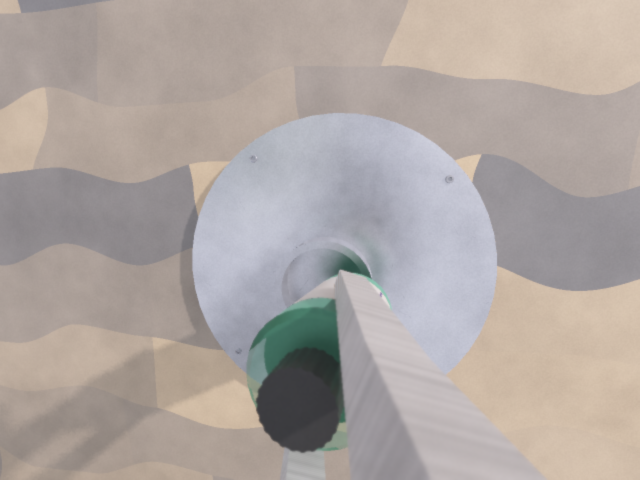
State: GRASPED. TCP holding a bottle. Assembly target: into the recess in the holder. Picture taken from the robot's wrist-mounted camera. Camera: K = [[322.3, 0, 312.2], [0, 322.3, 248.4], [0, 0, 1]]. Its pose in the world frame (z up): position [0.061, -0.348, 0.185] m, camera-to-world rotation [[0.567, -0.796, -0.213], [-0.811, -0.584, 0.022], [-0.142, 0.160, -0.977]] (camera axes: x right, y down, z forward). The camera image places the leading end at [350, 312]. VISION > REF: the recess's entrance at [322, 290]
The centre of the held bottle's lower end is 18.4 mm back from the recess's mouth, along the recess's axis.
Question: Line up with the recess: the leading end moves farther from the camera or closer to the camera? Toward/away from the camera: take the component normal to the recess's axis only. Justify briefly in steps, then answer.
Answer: Leading end at [350, 312], recess at [322, 290]
Gap along the axis ≈ 18.4 mm
Pushed straight in, it lands at [351, 299]
Its miss has a component of 2.4 px farther from the camera
Scale that way ≈ 1.88 px/mm
Offset = 2.4 / 1.88 = 1.3 mm
Answer: closer
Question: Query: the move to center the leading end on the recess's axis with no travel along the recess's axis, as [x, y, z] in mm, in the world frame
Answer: [-5.0, 14.6, 0.0]
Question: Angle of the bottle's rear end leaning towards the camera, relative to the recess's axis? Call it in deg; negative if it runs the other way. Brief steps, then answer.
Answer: Leading end at [350, 312]
50 mm back along its center line: [327, 353]
If it were straight, that would be at [346, 370]
The difference has a component of 10.9 px closer to the camera
At about 3.05 px/mm, that's 10.9 / 3.05 = 3.6 mm
Its rear end leans asin(3.6 / 50) = 4° that way, so its leading end points farther from the camera
Answer: 4
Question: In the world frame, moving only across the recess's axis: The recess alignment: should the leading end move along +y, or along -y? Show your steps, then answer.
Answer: Move right ≈ -15.4 mm, along [0.40, -0.92, 0.00]
Move farther from the camera ≈ -1.3 mm, along [-0.92, -0.40, 0.00]
y: -15.4 × -0.92 + -1.3 × -0.4 = 14.7 mm
Answer: +y
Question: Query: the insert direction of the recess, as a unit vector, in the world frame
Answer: [0.00, 0.00, -1.00]
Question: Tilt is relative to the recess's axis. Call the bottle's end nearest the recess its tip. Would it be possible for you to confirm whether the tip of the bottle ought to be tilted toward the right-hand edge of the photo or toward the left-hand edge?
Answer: It ought to be tilted toward the left-hand edge.
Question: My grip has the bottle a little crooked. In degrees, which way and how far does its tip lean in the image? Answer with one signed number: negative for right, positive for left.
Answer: -8°
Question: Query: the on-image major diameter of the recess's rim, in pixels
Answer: 85 px
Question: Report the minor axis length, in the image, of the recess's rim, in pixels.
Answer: 80 px
